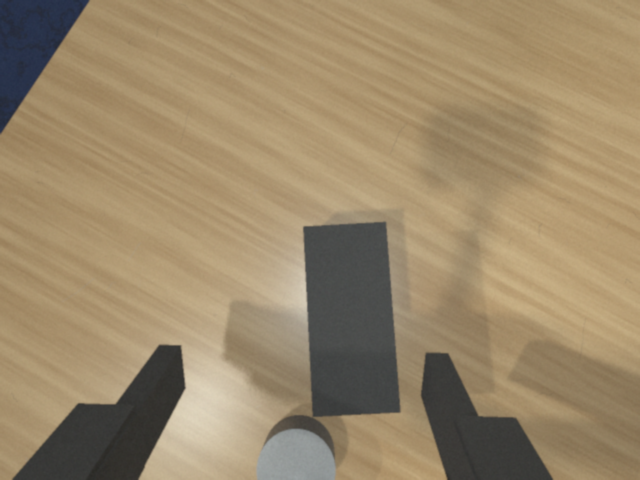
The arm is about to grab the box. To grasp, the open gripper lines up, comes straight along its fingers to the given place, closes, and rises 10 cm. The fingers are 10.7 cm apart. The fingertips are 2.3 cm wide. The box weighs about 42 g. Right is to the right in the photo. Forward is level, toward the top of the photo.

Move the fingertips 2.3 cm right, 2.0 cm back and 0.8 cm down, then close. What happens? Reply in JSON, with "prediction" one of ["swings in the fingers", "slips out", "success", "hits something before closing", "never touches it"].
{"prediction": "success"}
